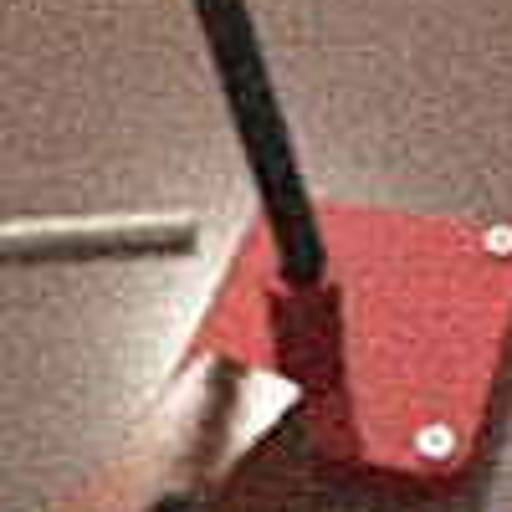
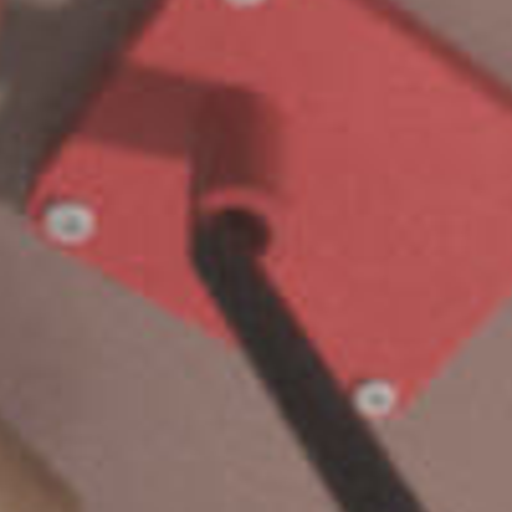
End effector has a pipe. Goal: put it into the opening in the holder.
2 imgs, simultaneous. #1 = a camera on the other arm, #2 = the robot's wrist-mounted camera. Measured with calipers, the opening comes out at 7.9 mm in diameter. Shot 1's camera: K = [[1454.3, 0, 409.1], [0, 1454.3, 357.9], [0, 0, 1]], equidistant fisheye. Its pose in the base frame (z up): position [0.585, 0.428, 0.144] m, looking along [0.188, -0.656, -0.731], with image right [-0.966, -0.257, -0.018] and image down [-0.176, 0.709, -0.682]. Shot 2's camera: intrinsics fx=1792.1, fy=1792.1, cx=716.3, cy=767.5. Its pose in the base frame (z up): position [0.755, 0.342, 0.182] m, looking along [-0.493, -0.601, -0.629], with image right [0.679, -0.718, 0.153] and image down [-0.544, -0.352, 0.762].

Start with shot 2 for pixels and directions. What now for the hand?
Tilt the pipe's tail end 16.7 degrees left and 9.7 degrees away from the camera, pivoting on its tip. Shift the pipe 2.3 mm right and 0.6 mm toward the camera. Then slide it straight in.
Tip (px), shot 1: (306,266)
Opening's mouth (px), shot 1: (301,271)
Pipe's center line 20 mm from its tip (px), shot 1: (268,150)
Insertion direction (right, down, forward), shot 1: [0.02, 0.68, 0.73]
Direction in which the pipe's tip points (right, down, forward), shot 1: [0.25, 0.81, 0.53]
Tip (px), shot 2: (217,251)
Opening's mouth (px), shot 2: (238,234)
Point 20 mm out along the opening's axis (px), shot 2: (235,336)
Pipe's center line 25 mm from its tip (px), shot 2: (281,352)
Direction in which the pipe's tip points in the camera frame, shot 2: [-0.46, -0.62, 0.63]
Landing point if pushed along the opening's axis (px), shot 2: (217,236)
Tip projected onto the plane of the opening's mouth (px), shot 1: (308,280)
